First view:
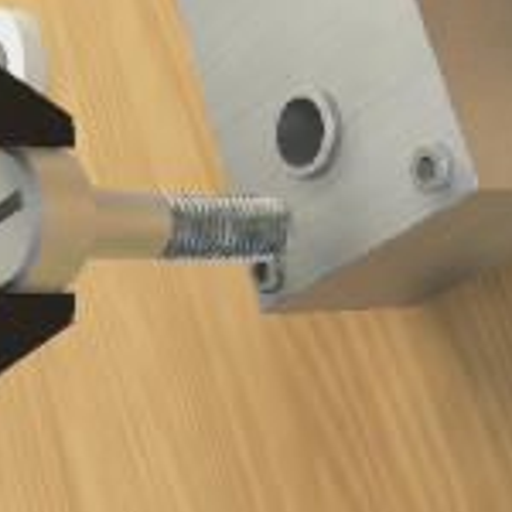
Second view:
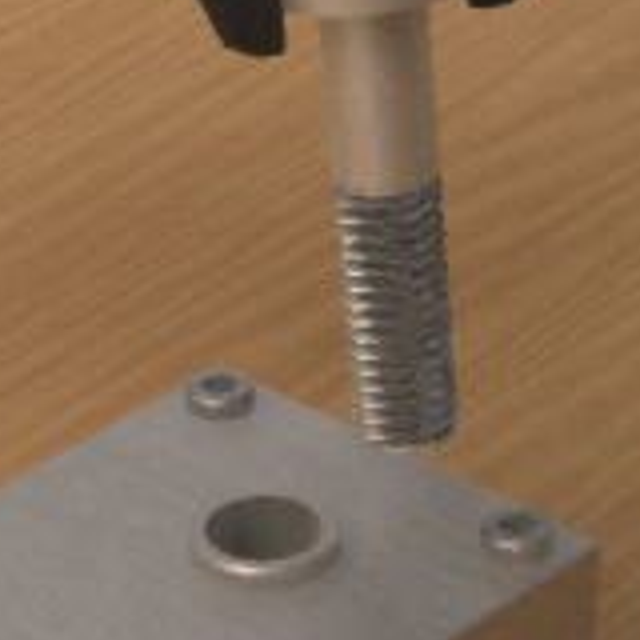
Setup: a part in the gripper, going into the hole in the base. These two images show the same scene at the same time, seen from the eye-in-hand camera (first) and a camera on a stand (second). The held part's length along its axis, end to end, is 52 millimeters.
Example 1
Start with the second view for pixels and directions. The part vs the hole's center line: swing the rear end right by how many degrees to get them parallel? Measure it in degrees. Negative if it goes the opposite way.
+5

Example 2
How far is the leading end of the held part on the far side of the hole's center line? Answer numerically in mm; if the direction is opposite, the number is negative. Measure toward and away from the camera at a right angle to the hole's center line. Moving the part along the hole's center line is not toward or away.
+6.6

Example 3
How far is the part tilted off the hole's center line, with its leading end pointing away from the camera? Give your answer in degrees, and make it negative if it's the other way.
-7

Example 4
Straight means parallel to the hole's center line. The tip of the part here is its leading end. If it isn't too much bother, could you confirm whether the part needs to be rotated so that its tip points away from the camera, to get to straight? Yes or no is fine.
Yes

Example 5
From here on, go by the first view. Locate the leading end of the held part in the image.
[271, 230]

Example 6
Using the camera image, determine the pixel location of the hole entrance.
[299, 132]

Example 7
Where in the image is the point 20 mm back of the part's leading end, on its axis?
[175, 226]

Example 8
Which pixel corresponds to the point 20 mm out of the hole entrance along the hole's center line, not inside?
[194, 127]

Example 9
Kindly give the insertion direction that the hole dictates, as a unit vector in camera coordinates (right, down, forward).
[0.86, 0.00, 0.51]

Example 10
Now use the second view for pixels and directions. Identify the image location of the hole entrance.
[263, 528]

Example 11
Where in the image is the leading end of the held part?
[408, 433]

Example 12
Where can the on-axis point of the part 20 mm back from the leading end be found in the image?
[391, 230]

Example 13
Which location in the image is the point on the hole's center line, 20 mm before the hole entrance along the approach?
[261, 339]

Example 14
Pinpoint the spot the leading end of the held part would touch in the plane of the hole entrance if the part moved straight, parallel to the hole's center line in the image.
[407, 488]

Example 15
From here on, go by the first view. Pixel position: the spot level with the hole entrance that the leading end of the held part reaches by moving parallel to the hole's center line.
[301, 229]
